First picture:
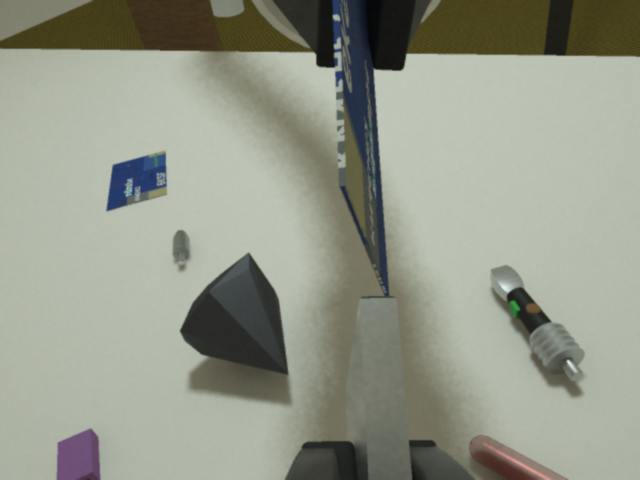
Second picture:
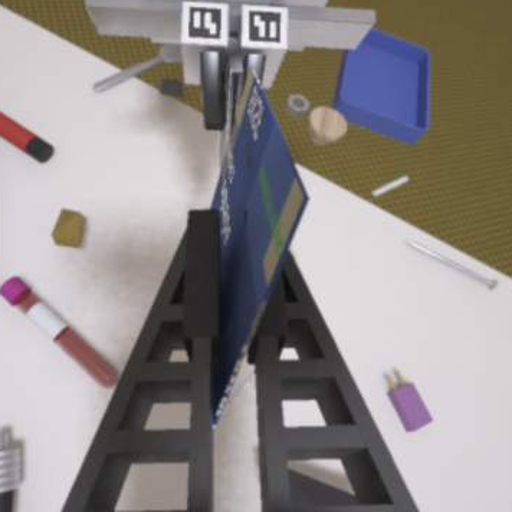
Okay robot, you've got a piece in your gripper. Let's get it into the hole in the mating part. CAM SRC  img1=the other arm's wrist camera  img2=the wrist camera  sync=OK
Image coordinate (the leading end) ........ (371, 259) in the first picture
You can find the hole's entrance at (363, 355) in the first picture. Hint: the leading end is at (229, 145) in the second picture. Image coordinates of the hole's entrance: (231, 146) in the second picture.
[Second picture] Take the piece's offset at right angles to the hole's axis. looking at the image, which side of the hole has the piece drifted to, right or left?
left
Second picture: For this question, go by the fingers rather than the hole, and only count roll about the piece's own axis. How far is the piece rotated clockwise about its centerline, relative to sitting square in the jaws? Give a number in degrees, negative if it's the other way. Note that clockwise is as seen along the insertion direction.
16
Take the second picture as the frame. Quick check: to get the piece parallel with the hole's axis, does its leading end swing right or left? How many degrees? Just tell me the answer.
Right, 1 degree
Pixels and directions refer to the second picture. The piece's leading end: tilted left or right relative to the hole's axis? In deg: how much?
Left, 1 degree
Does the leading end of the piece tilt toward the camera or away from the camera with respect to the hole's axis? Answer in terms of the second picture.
Away
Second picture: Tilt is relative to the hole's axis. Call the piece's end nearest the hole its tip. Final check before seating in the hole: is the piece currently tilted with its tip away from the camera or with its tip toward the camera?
It is tilted with its tip 6° away from the camera.
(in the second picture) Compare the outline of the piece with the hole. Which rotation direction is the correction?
Counterclockwise
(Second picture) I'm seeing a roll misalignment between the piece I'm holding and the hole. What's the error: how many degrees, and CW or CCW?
12° CW
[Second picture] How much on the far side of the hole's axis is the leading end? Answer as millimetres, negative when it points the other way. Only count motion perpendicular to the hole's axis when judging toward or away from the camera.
-7.9
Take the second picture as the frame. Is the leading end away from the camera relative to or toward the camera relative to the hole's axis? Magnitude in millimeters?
Toward, 7.9 mm
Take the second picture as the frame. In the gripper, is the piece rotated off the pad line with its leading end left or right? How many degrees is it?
Left, 2 degrees
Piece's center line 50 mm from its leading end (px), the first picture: (358, 26)
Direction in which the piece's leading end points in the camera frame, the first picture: [0.02, 0.93, -0.37]
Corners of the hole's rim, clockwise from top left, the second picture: (234, 77), (238, 77), (228, 203), (225, 203)
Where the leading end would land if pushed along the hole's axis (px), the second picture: (227, 127)
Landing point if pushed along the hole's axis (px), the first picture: (377, 342)
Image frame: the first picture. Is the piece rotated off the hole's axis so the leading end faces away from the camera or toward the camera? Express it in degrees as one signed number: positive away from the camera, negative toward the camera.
6
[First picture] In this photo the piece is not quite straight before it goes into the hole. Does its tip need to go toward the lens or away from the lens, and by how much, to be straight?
Toward the lens, 6°
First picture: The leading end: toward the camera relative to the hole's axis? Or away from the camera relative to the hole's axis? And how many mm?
Toward, 7.6 mm
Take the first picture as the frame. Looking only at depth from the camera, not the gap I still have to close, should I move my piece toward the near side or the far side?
Toward the far side.
